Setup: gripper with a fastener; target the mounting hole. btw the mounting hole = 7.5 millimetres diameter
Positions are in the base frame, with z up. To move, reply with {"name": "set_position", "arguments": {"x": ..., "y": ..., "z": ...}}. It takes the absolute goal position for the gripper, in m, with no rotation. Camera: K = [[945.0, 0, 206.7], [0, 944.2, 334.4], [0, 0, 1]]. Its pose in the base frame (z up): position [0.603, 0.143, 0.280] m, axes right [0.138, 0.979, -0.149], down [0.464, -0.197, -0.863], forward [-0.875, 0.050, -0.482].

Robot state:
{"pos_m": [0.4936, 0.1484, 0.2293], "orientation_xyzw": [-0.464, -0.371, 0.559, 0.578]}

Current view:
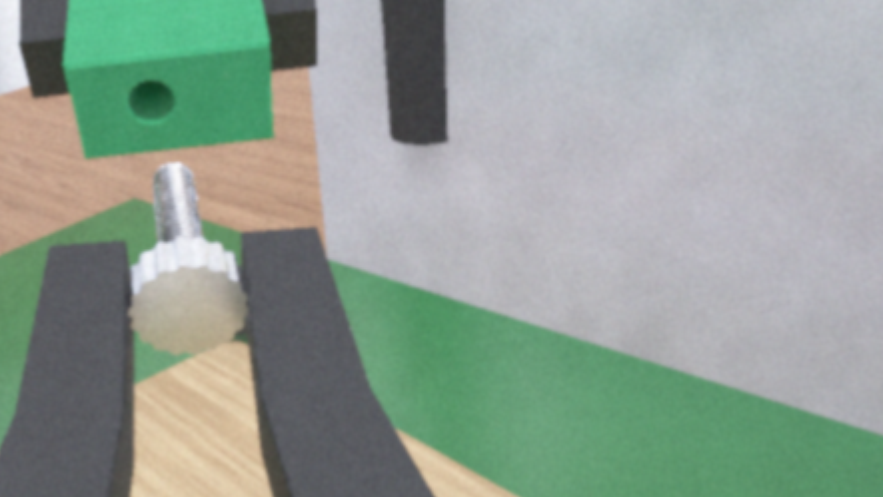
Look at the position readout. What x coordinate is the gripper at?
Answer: 0.4936
